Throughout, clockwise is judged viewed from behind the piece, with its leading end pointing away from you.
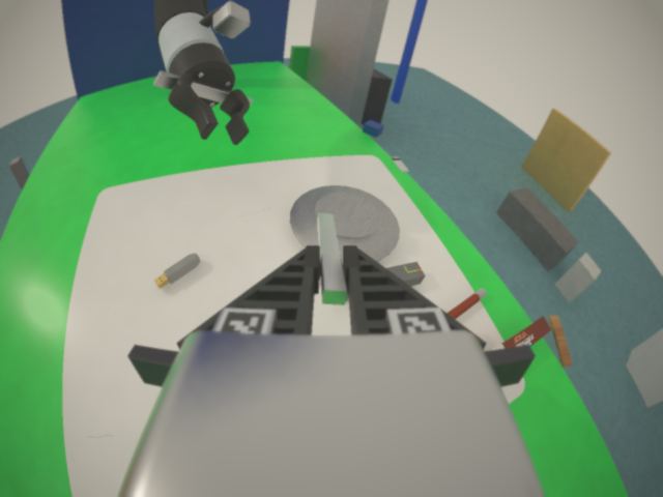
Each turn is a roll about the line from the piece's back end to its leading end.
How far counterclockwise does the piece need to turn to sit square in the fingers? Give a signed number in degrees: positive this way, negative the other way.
8
